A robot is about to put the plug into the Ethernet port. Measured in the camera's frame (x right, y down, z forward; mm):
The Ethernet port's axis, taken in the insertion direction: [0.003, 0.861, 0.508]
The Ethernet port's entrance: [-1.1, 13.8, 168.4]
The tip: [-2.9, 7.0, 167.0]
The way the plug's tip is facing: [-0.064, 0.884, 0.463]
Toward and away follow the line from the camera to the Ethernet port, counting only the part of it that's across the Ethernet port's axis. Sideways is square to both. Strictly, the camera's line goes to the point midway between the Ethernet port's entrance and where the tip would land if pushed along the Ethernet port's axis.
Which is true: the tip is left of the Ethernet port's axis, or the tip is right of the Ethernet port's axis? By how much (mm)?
left, 1.7 mm
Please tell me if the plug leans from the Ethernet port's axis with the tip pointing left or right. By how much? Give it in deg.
left, 4 degrees
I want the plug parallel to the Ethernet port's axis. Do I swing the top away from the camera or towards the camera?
towards
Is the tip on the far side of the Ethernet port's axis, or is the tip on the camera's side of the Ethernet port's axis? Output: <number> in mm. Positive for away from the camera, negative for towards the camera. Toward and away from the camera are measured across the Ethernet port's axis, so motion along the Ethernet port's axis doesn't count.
2.3
